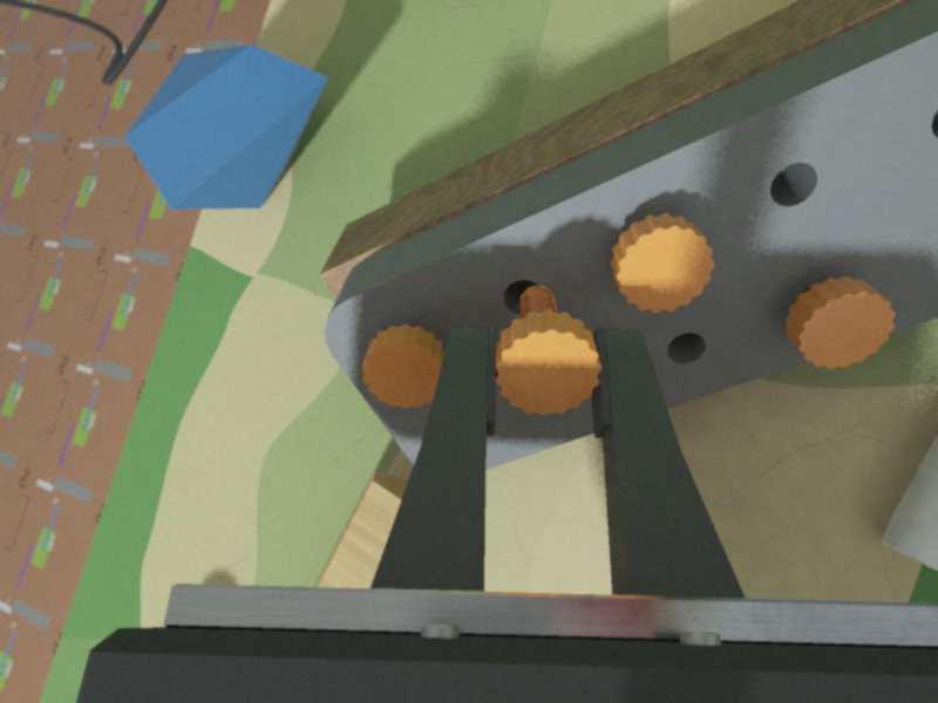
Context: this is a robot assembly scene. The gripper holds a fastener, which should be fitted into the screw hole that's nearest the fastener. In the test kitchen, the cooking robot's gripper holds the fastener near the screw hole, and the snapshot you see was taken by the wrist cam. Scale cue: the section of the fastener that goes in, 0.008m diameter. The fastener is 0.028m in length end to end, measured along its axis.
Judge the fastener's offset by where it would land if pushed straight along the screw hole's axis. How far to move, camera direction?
2.5 mm away from the camera.
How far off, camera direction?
2.5 mm too close to the camera.
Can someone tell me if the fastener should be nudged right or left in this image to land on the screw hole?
It should be nudged left.
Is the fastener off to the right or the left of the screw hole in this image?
The right
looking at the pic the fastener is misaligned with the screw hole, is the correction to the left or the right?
to the left
